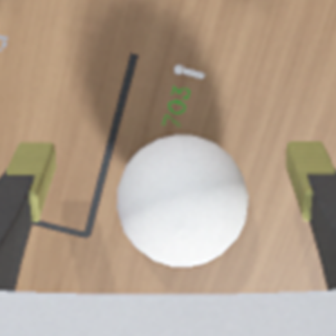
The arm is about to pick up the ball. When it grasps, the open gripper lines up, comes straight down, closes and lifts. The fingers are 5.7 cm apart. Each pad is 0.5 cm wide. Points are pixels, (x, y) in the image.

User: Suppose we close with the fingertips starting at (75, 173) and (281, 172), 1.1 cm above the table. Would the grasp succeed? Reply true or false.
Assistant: true
